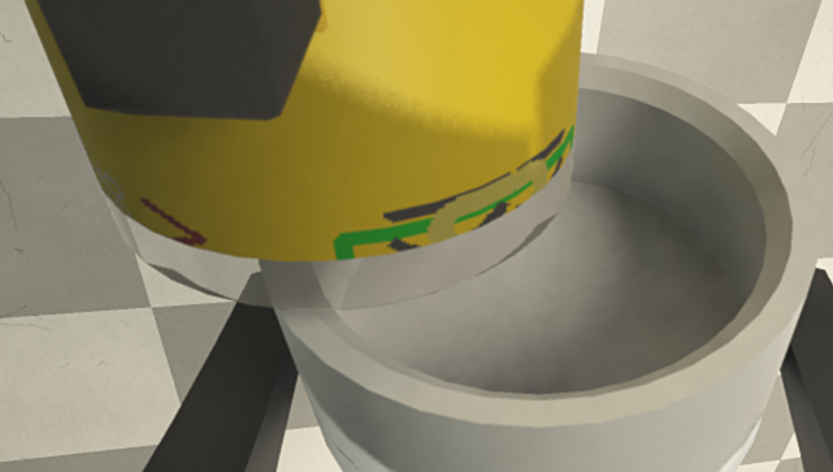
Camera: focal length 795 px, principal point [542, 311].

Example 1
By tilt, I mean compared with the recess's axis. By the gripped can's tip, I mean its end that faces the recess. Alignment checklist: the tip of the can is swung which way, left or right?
left
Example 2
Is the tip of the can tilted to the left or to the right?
The tip is tilted to the left.
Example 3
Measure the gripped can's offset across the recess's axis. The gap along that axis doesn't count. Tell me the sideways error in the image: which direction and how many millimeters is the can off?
Left, 17.3 mm
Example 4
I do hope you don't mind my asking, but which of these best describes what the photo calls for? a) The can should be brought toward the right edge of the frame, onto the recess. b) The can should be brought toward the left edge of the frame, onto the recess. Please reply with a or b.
a
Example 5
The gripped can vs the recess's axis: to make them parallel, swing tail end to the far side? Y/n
No
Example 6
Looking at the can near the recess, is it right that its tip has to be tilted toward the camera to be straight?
No
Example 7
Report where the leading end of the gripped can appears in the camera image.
[354, 178]
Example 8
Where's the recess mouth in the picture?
[538, 195]
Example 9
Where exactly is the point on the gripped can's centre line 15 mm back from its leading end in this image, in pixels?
[331, 24]
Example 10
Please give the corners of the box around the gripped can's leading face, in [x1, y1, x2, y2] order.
[144, 86, 548, 310]
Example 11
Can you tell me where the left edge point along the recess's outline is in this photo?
[305, 218]
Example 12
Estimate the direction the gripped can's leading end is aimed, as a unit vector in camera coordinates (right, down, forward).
[-0.03, 0.73, 0.68]
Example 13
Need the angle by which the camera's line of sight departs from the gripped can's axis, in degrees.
57.3°
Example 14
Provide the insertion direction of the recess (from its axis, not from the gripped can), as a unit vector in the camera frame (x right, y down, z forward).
[0.00, 0.66, 0.75]
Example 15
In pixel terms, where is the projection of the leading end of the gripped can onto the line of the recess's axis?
[538, 177]
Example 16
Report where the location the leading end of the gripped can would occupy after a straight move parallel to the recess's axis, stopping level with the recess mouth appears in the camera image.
[358, 195]
